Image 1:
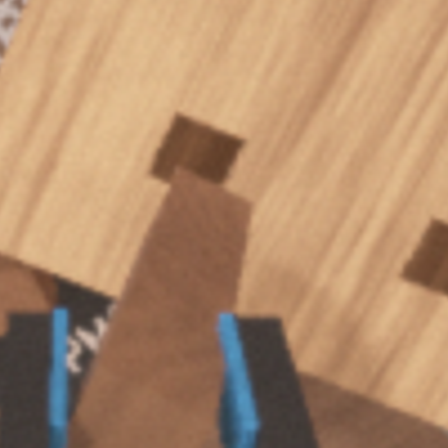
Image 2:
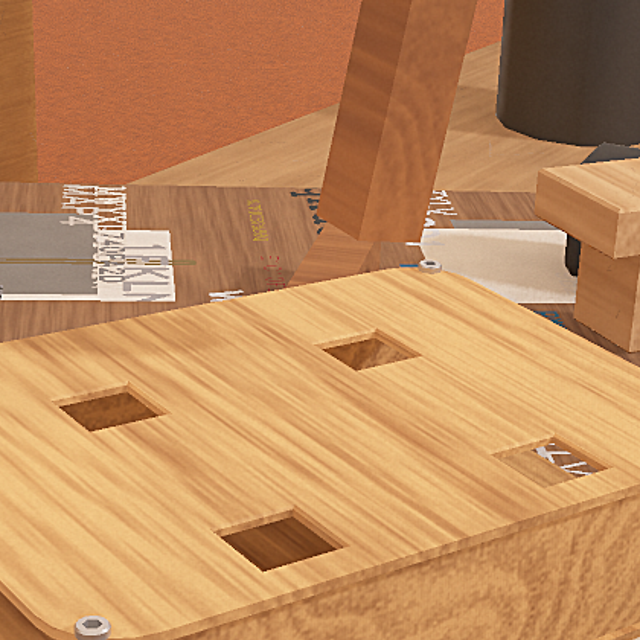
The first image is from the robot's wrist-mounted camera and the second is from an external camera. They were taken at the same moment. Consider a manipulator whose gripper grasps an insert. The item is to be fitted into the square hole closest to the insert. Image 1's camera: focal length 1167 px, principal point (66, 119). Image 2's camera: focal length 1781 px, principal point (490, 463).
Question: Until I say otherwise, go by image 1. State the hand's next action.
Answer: Swing the insert's tail end 8° to the right and 7° further from the camera, pivoting on its tip. Move the insert 1 mm to the right and 2 mm nearer to the camera. Then slide it straight in.
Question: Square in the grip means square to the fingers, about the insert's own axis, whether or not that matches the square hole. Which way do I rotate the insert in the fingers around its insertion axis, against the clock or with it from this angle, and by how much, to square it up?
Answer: Against the clock, 23°
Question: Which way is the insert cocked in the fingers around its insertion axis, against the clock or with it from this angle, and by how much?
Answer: With the clock, 23°
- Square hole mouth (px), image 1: (196, 160)
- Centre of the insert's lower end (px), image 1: (198, 219)
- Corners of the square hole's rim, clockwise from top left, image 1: (177, 113), (247, 142), (215, 206), (146, 178)
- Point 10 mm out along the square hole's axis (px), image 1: (198, 177)
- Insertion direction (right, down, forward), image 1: [0.06, -0.35, 0.94]
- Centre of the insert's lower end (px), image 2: (368, 228)
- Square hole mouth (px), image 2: (366, 348)
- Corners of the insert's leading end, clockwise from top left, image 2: (316, 214), (377, 217), (420, 242), (358, 240)
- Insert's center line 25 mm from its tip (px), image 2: (392, 122)
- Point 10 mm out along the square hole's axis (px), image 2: (368, 309)
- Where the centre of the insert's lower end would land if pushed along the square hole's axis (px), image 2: (361, 345)
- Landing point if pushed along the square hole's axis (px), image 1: (192, 167)
